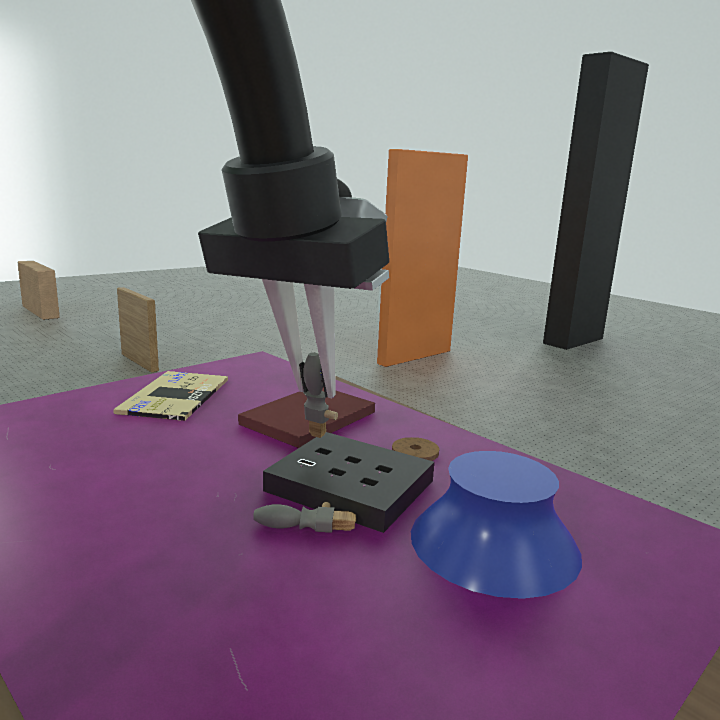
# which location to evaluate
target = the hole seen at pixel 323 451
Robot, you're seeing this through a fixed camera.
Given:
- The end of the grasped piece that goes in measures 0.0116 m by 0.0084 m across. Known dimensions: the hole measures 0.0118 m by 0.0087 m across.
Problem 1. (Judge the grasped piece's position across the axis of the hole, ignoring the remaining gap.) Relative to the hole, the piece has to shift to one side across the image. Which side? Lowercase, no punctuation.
right
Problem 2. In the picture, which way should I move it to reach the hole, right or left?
right
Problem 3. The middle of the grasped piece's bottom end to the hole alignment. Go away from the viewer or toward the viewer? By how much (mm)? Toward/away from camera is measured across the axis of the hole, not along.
away, 9.1 mm
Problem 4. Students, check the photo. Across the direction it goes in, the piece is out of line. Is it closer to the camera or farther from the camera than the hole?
Closer
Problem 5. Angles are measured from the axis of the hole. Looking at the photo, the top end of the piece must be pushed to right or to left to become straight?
right
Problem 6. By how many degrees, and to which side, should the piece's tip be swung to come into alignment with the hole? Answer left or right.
4 degrees, left
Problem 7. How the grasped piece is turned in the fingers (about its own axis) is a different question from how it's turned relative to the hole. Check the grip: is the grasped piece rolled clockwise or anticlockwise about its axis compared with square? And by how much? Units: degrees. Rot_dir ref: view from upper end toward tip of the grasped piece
Can't tell exactly from this view: somewhere between 25° clockwise and 7° anticlockwise. I'd look again from closer, or from another side.
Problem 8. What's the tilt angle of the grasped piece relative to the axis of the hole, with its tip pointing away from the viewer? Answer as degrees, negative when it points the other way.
6
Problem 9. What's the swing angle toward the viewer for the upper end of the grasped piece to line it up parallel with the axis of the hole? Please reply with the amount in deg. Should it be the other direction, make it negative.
-6
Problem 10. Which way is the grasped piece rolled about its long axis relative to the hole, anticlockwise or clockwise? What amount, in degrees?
Can't tell exactly from this view: probably between 22° clockwise and 10° anticlockwise. I'd look again from closer, or from another side.
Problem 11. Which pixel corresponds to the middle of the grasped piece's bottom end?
(318, 435)
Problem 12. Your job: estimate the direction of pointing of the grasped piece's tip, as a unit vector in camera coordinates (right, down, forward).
[0.03, 0.92, 0.39]
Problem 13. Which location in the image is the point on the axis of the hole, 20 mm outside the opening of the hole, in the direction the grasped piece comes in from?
(324, 428)
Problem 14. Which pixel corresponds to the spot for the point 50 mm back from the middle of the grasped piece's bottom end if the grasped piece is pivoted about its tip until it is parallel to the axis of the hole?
(319, 375)
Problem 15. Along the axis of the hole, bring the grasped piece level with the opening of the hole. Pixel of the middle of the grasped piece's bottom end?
(317, 456)
